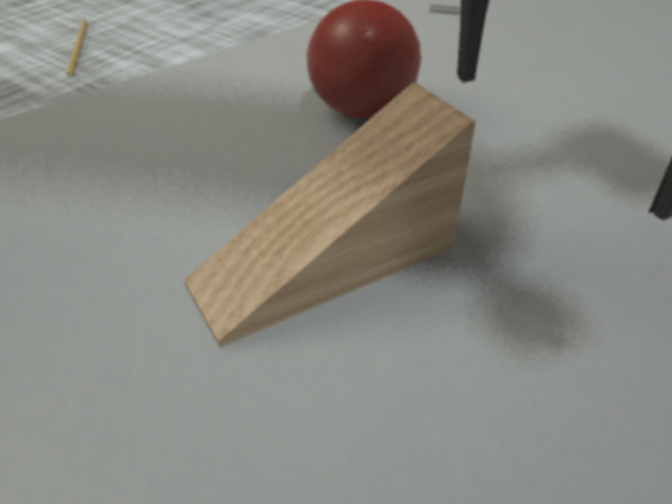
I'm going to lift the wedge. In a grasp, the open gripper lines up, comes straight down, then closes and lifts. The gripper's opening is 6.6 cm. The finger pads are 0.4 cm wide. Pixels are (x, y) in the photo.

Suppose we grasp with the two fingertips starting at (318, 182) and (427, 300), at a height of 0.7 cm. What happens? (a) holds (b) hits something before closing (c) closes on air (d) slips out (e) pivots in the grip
a
